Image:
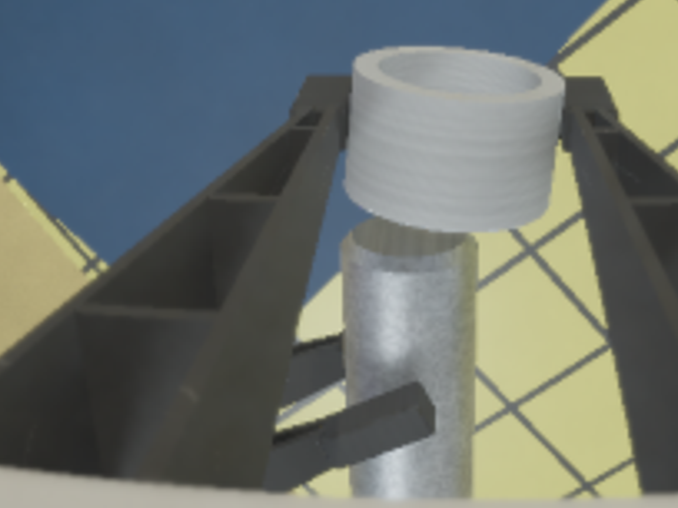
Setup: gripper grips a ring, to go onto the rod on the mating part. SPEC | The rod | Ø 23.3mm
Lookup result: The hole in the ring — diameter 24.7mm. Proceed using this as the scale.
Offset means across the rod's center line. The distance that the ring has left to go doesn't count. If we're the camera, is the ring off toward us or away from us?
toward us
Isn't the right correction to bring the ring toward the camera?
No
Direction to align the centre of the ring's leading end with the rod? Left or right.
Left
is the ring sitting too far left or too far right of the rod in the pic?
too far right
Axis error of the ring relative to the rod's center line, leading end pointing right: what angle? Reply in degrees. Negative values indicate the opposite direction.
-5
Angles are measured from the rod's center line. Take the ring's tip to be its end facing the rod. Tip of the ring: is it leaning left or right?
Left.
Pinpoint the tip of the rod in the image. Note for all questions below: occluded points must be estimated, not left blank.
(409, 233)
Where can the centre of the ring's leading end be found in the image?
(446, 193)
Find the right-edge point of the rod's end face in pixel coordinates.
(466, 233)
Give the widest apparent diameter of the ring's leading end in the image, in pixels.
205 px
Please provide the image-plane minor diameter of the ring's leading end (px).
72 px
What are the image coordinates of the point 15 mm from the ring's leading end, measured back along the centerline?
(456, 100)
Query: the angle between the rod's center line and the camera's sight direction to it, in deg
67 degrees
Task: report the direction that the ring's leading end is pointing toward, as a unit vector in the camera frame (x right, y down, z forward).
[-0.09, 0.97, 0.22]
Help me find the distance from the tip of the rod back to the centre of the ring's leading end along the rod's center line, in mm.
11.6 mm
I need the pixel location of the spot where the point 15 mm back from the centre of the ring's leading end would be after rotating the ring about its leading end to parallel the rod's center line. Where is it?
(447, 100)
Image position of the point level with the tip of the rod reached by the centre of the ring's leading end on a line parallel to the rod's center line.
(446, 260)
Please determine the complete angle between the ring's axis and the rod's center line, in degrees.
5 degrees
